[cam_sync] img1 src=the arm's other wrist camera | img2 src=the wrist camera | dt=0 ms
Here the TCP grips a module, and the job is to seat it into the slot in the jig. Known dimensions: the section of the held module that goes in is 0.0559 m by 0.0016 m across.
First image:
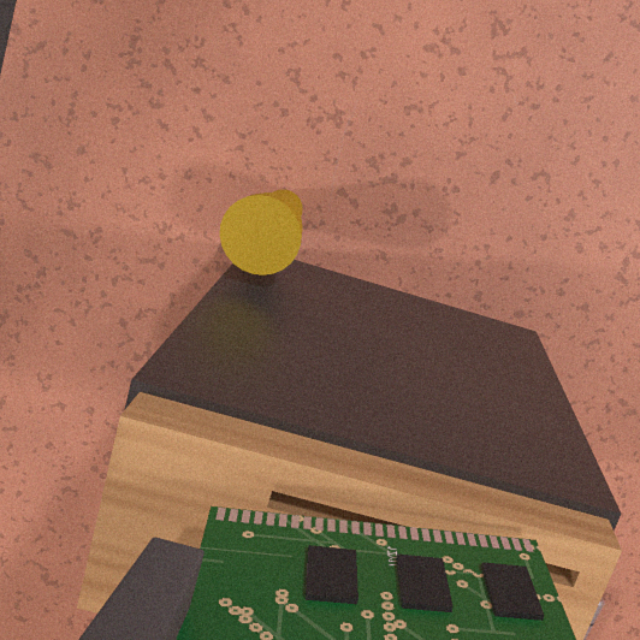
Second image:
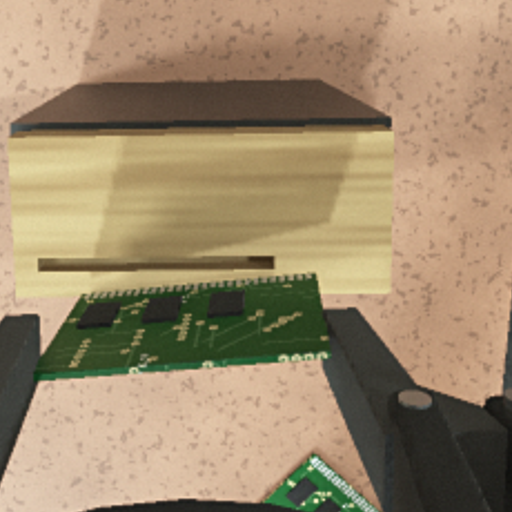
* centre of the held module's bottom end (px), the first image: (378, 526)
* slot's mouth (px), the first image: (426, 540)
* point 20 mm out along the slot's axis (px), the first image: (428, 611)
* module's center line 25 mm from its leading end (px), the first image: (387, 625)
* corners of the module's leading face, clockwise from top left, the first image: (215, 505), (531, 538), (529, 546), (214, 514)
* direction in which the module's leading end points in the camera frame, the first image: [-0.11, -0.32, 0.94]
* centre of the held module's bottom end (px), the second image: (197, 286)
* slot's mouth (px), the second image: (156, 263)
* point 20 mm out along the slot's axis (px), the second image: (151, 293)
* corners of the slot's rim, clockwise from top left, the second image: (37, 258), (275, 255), (275, 269), (38, 272)
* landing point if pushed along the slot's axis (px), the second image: (197, 277)
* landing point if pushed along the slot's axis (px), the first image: (379, 508)
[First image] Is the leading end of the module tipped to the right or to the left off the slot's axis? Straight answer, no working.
left
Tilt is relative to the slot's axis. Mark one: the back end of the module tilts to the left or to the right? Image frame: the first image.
right
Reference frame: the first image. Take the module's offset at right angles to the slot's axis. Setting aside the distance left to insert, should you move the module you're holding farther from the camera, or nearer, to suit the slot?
Farther
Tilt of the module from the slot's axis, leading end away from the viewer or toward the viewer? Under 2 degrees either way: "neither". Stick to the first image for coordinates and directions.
neither
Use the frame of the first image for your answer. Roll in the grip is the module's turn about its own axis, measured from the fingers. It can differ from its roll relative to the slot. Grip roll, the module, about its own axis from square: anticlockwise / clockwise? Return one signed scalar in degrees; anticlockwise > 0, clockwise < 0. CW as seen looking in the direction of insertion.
7
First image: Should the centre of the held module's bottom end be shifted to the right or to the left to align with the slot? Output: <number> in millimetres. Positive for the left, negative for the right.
-8
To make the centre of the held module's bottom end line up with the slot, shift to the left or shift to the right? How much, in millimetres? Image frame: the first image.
right, 8 mm
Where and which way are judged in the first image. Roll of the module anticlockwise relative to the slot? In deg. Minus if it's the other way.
7
